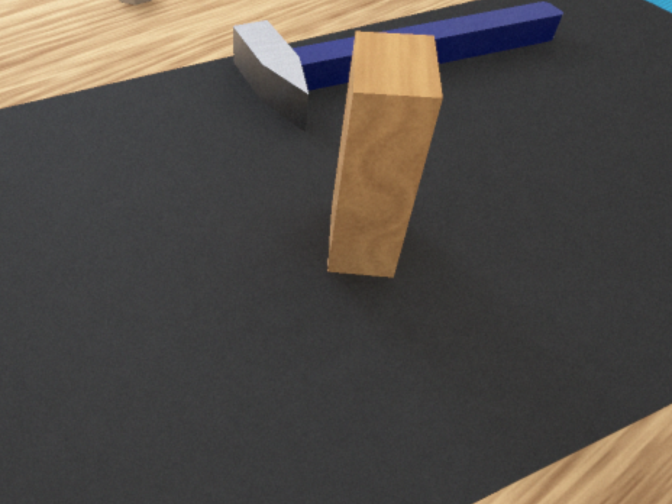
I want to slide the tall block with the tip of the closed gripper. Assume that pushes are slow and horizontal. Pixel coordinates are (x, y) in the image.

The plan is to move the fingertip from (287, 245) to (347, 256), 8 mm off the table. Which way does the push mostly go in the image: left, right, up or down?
right

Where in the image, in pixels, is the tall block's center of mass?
(376, 164)

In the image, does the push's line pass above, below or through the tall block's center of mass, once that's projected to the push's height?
Below it

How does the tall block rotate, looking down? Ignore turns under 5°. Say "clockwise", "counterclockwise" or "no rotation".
counterclockwise
